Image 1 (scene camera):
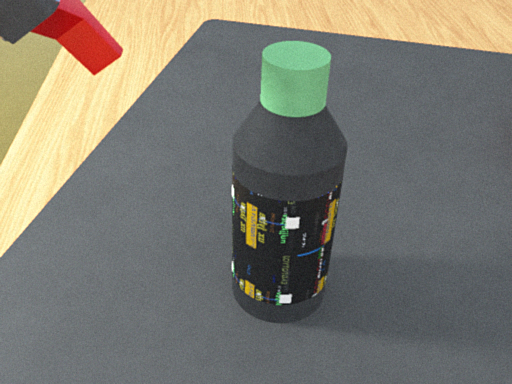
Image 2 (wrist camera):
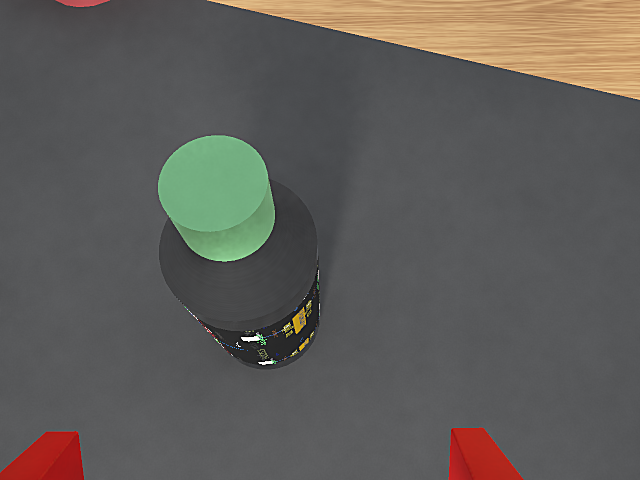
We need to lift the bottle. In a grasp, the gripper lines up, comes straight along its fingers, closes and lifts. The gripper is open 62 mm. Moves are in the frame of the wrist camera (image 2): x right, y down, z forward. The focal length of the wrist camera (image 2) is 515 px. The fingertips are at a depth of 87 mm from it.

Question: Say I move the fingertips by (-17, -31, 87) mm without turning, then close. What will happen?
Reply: It's held firmly, and lifts cleanly.

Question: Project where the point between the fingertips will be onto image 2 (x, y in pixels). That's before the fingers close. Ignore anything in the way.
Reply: (240, 257)

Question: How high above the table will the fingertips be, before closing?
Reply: 92 mm

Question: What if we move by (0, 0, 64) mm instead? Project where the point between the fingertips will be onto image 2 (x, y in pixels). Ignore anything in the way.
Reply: (288, 366)

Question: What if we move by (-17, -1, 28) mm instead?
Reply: (203, 399)

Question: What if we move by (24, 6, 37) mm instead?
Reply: (380, 420)

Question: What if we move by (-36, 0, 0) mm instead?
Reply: (50, 458)

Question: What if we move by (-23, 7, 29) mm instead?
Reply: (174, 437)

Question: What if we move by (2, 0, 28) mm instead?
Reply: (289, 404)
